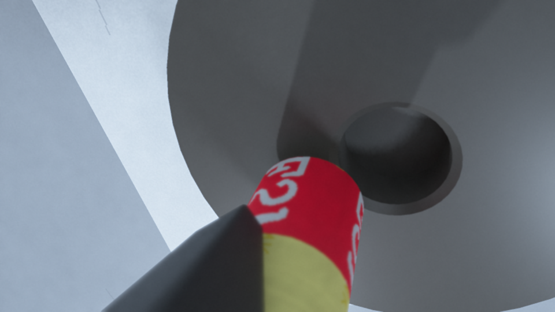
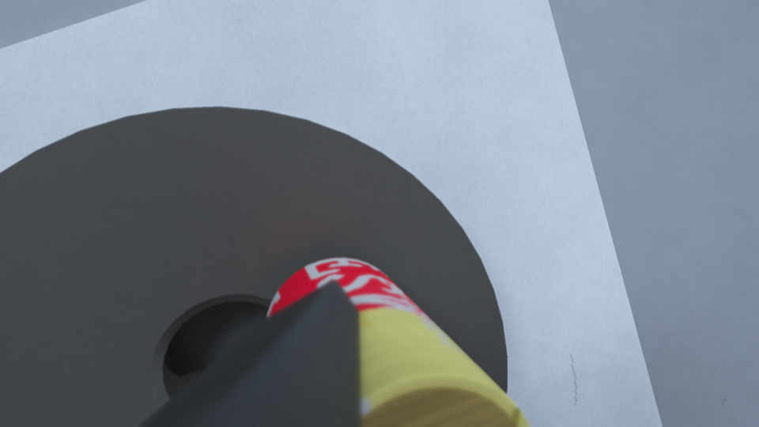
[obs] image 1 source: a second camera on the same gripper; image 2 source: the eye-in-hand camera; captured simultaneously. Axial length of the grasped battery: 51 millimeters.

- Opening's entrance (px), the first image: (392, 162)
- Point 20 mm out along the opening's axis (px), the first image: (389, 210)
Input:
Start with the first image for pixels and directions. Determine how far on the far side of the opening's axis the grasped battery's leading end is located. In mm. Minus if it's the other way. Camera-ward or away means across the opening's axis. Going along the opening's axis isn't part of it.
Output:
11.8
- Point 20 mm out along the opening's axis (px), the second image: (239, 424)
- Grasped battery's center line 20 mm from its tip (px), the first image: (290, 257)
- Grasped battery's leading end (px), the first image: (309, 202)
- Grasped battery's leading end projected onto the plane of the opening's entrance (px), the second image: (329, 313)
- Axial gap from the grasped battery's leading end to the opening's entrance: 7.3 mm
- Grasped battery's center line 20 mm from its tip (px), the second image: (361, 371)
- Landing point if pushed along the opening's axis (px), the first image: (315, 187)
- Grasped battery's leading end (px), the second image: (336, 326)
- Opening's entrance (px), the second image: (235, 371)
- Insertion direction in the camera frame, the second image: [-0.26, -0.17, 0.95]
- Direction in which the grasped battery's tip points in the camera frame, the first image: [0.26, -0.47, 0.84]
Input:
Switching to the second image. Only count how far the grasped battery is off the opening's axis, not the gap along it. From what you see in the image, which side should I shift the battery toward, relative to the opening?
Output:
The left
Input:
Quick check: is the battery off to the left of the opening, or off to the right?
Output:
It's off to the right.
